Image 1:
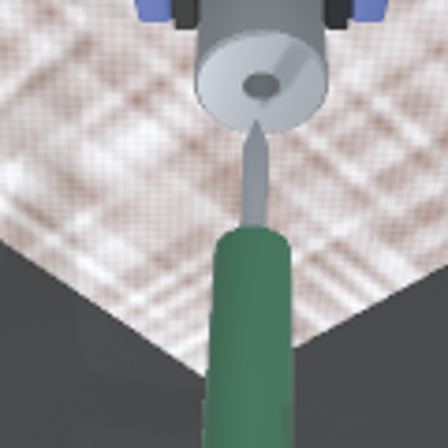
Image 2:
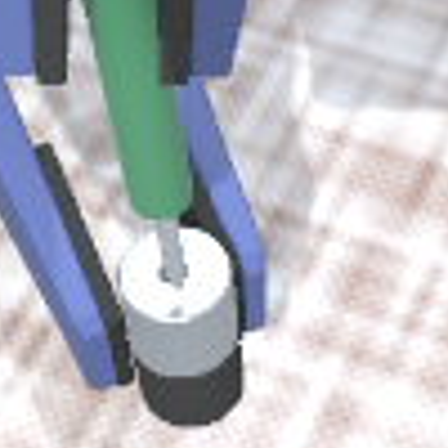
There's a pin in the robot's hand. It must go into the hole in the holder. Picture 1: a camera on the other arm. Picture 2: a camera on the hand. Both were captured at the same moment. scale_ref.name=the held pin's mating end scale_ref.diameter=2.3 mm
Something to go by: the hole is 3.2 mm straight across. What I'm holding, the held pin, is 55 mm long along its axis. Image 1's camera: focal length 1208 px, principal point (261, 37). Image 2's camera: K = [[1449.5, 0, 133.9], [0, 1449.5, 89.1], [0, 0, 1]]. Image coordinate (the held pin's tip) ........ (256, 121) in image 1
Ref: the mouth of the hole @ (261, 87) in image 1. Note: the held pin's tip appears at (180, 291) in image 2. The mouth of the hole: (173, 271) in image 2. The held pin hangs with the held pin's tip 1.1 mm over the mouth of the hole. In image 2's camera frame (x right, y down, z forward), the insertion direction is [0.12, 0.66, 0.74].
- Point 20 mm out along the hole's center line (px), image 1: (261, 250)
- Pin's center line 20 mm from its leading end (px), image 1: (251, 284)
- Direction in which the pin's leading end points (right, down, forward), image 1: [0.02, -0.60, 0.80]
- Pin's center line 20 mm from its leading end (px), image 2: (156, 172)
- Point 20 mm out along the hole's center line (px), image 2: (154, 155)
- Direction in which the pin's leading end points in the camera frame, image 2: [0.14, 0.67, 0.73]
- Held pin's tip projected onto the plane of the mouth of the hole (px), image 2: (181, 296)
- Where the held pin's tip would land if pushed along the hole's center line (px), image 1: (256, 114)

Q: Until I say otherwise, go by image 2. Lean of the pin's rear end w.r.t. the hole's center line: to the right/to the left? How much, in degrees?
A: 1° left

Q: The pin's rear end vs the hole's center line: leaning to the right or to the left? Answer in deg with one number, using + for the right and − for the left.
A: -1

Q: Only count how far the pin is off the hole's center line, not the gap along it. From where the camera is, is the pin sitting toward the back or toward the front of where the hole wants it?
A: front

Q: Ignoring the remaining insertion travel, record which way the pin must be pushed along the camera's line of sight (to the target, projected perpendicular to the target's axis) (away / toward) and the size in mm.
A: Away, 3.3 mm

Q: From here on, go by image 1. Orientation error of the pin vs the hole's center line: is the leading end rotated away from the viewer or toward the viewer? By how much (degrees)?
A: 1° away
